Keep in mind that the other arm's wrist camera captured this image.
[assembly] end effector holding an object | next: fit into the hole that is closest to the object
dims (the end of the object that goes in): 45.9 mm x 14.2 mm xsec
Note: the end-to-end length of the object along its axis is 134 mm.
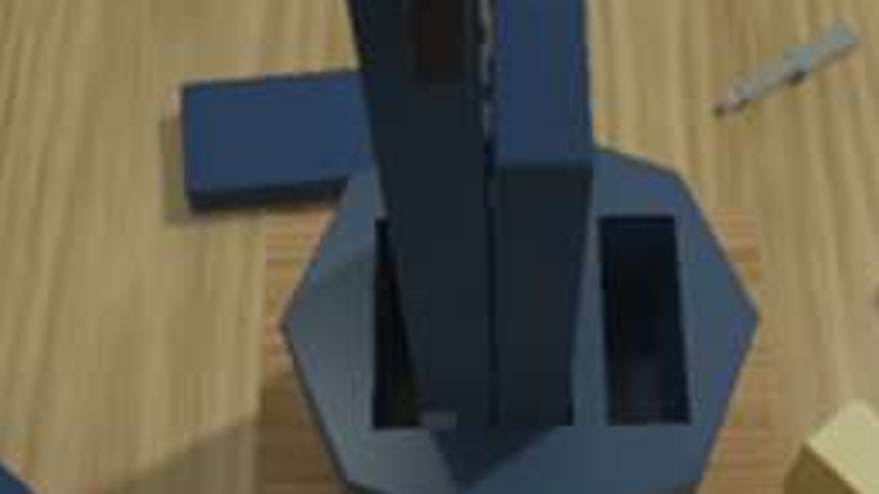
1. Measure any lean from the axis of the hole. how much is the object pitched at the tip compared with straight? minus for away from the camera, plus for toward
-3°
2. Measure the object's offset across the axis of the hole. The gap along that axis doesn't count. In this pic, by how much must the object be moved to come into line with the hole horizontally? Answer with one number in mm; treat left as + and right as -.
+8.8 mm
